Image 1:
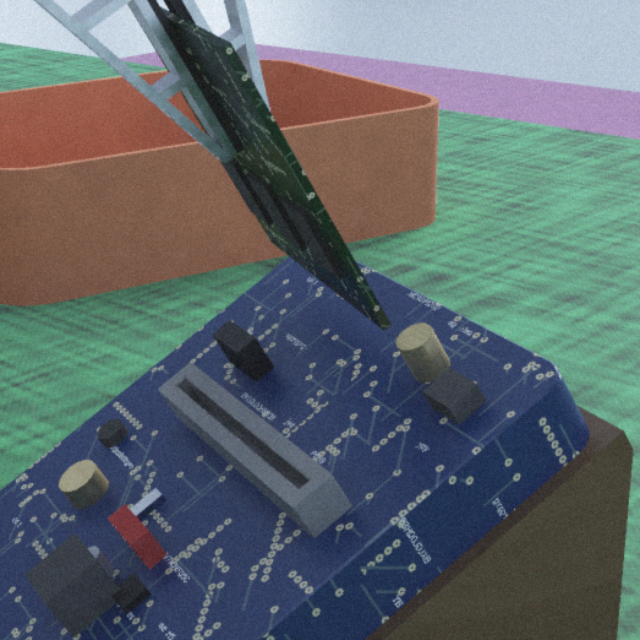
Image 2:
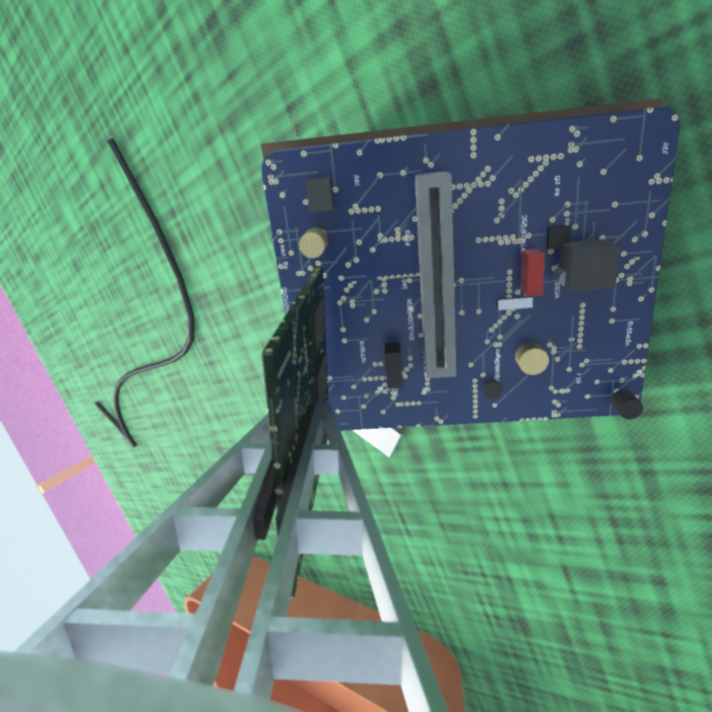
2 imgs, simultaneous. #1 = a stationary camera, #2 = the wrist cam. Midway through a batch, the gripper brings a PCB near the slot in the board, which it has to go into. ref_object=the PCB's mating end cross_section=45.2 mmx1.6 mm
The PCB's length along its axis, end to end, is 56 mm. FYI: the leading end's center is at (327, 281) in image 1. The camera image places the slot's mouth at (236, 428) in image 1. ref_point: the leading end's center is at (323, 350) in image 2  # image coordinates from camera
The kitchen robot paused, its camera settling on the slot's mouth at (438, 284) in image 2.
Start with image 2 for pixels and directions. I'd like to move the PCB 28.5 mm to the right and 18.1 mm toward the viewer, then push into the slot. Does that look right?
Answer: Not yet. Roll the PCB 4.8° anticlockwise, as seen from its tail end. Then make that move, and guide it straight in.
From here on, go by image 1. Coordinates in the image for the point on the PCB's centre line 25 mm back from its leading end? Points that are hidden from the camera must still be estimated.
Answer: (262, 171)
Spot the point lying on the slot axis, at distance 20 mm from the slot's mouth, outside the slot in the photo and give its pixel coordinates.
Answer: (176, 340)
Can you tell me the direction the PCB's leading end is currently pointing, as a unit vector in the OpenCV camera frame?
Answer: [0.49, 0.72, 0.50]
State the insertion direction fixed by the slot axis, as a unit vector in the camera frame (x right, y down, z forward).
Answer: [0.50, 0.72, 0.49]
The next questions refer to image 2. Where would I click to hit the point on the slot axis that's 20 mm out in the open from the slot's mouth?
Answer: (447, 309)
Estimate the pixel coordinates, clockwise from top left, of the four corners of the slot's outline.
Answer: (429, 188), (439, 187), (445, 367), (437, 368)
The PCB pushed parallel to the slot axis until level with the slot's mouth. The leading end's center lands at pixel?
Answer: (324, 348)
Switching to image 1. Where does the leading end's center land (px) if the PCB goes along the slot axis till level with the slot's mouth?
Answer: (331, 288)
